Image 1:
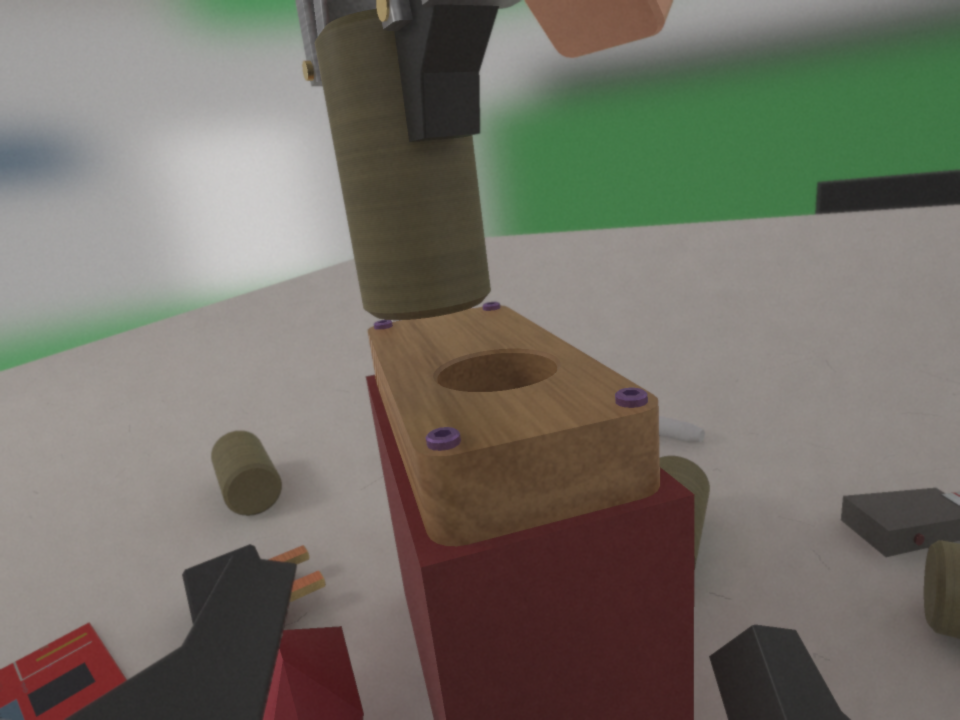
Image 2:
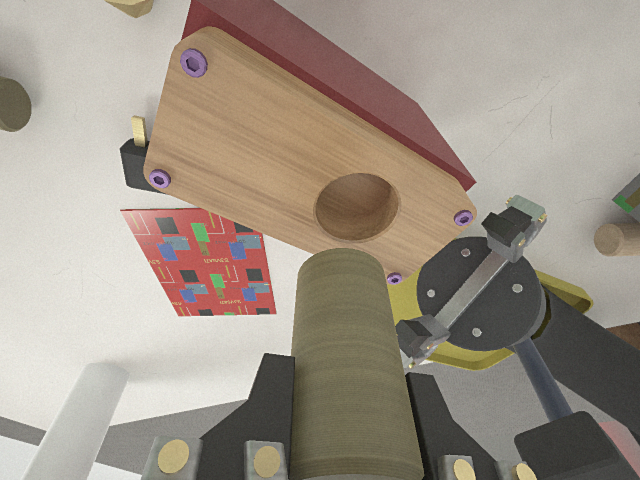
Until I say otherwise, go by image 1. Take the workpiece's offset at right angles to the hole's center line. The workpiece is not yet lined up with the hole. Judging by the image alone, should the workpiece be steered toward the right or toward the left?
Toward the right

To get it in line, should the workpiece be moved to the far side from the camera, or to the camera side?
To the far side from the camera, 4 mm.

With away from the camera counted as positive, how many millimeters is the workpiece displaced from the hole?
-4 mm
